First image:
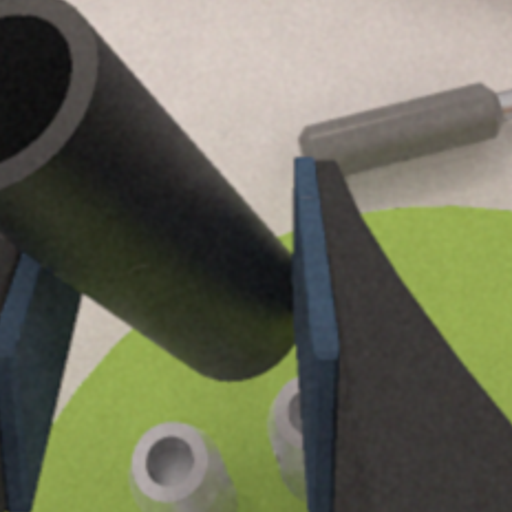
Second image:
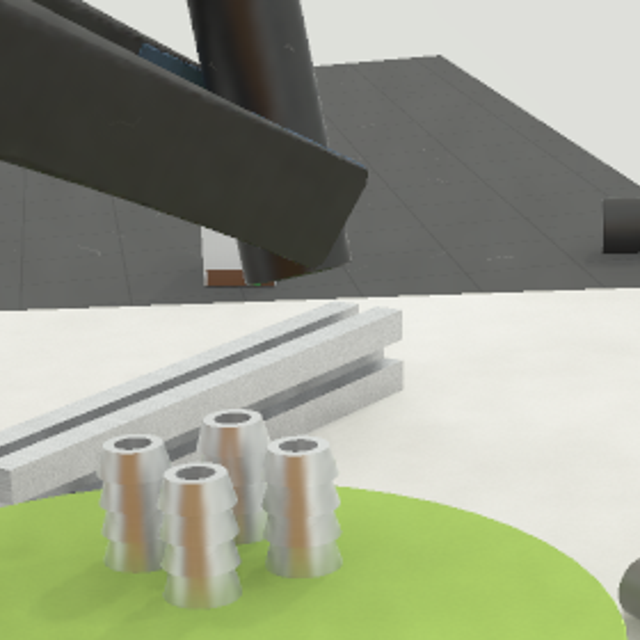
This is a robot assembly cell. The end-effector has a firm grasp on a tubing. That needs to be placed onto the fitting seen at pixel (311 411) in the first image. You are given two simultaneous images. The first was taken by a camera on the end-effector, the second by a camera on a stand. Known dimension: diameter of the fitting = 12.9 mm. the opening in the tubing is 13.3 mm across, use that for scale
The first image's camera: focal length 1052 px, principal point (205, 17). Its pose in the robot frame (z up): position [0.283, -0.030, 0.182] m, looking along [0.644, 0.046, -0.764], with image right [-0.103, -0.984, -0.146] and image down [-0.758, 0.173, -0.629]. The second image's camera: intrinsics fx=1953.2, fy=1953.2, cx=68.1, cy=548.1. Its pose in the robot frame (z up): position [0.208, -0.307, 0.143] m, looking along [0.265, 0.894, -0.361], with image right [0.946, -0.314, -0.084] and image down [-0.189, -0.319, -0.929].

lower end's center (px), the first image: (237, 305)
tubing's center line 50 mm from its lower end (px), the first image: (22, 112)
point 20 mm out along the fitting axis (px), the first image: (300, 353)
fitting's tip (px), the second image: (298, 445)
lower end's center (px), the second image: (298, 274)
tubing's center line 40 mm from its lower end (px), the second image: (248, 25)
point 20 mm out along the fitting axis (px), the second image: (293, 326)
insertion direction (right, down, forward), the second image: [0.08, 0.93, 0.36]
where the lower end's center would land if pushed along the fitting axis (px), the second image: (305, 431)
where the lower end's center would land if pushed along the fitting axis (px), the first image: (261, 388)

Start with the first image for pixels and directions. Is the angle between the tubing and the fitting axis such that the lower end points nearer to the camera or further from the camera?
further

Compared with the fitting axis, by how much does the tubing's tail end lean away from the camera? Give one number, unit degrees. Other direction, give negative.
-3

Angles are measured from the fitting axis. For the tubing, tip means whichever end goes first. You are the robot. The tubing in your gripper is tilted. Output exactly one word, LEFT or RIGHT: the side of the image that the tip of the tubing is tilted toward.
RIGHT

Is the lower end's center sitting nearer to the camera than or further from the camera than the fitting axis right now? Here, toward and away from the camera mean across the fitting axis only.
further

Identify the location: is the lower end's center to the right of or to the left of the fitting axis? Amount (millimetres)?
left, 5.8 mm

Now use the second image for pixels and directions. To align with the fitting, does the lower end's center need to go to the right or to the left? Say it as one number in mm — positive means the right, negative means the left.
-1.3

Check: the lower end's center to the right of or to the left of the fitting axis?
right

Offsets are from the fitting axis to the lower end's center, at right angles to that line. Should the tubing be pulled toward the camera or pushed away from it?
pulled
